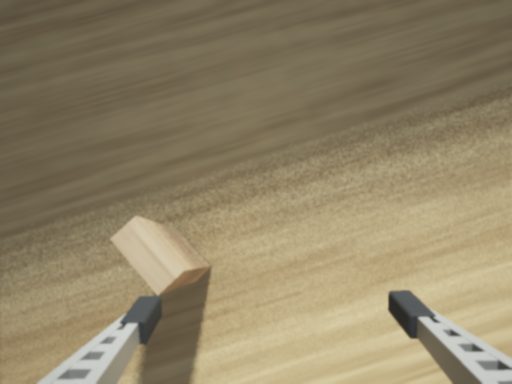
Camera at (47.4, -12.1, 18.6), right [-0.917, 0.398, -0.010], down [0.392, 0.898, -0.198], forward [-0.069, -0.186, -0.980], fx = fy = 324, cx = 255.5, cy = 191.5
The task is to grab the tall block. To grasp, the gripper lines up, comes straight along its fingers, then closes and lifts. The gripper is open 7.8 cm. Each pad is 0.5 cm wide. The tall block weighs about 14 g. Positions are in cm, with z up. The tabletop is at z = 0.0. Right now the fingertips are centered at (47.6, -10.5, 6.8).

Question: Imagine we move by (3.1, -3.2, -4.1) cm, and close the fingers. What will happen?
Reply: It's held firmly, and lifts cleanly.
